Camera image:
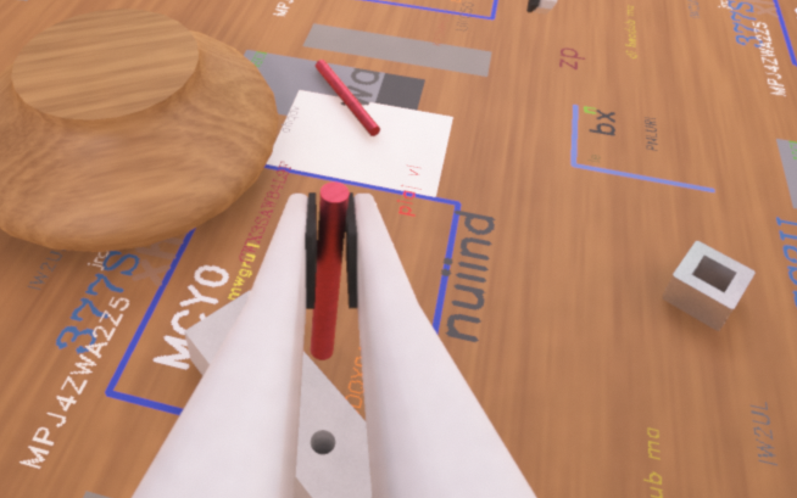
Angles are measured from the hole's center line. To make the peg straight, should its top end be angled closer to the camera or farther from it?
It should be angled closer to the camera.

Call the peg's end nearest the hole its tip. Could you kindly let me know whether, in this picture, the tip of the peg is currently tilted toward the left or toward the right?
The tip is tilted toward the left.

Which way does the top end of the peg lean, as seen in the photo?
Right

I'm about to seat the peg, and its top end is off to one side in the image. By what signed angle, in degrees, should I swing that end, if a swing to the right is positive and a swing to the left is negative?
-2°
